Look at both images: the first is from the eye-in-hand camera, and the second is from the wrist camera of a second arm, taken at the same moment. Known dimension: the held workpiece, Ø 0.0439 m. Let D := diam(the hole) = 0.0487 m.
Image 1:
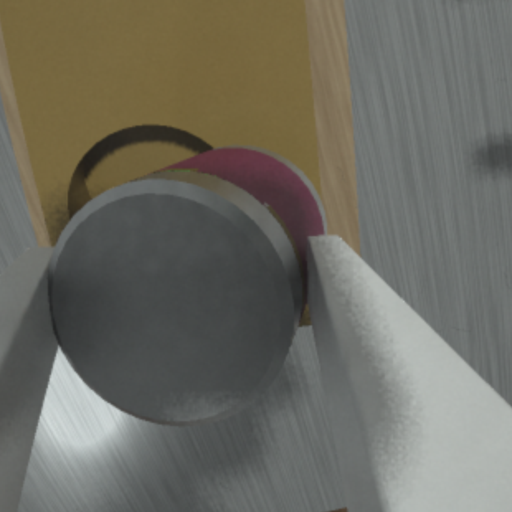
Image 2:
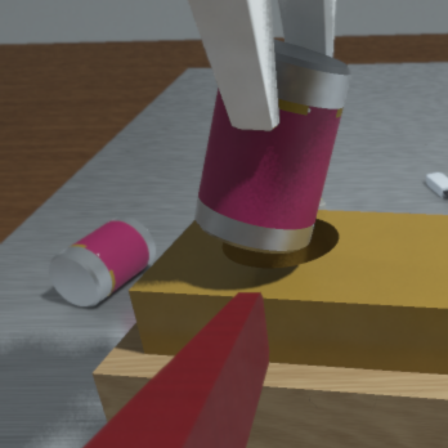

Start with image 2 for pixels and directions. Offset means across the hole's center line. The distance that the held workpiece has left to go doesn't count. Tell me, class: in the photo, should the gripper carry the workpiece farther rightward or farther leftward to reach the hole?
It should carry it farther rightward.
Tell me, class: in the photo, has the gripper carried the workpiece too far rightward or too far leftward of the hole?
It has carried it too far leftward.
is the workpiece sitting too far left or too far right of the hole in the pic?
too far left
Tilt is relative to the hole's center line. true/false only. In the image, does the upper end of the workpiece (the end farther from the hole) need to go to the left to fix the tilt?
true
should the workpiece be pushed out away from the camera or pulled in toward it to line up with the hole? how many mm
pushed out away from the camera, 21.6 mm
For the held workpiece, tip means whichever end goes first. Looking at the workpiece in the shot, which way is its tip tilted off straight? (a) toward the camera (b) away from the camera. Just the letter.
a
